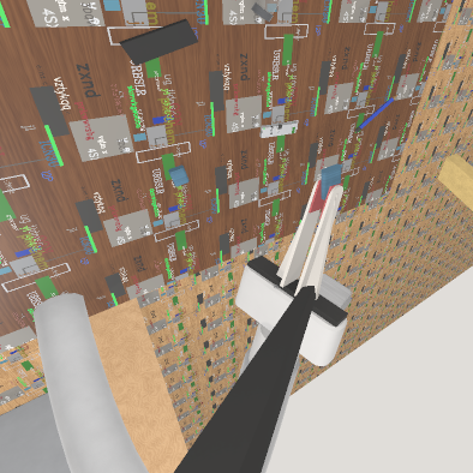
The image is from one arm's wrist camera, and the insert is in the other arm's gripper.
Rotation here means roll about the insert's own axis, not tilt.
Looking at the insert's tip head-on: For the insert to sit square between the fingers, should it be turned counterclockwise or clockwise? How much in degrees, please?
Counterclockwise, 19 degrees
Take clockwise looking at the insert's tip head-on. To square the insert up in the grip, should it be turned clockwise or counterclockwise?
Counterclockwise
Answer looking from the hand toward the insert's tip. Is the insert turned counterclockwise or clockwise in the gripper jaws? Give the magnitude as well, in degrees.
Counterclockwise, 19 degrees
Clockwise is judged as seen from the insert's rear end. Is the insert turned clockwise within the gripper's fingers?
No
